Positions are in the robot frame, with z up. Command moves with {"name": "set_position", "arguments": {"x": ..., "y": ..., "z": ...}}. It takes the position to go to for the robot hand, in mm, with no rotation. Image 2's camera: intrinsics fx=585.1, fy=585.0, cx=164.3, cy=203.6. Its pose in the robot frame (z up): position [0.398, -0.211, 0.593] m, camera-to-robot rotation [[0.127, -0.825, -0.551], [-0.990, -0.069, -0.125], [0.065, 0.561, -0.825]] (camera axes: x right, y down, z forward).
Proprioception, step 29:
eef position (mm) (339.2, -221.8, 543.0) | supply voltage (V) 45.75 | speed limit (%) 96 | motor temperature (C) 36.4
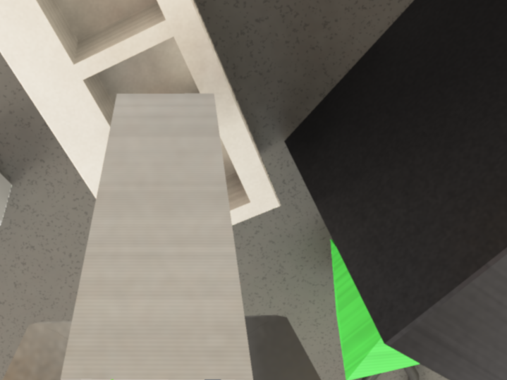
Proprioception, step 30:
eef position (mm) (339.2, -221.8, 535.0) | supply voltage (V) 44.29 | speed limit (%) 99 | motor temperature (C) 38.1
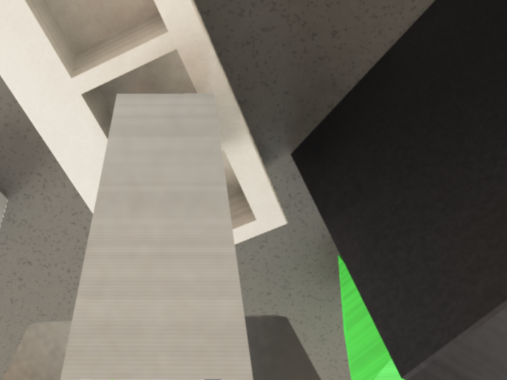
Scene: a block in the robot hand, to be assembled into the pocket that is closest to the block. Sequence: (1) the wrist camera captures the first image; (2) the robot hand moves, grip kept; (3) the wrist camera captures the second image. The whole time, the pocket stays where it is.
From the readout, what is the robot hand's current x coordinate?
339.2 mm

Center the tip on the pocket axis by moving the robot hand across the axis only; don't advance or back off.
{"name": "set_position", "arguments": {"x": 341.8, "y": -218.4, "z": 535.0}}

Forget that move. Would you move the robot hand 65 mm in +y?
{"name": "set_position", "arguments": {"x": 339.2, "y": -156.8, "z": 535.0}}
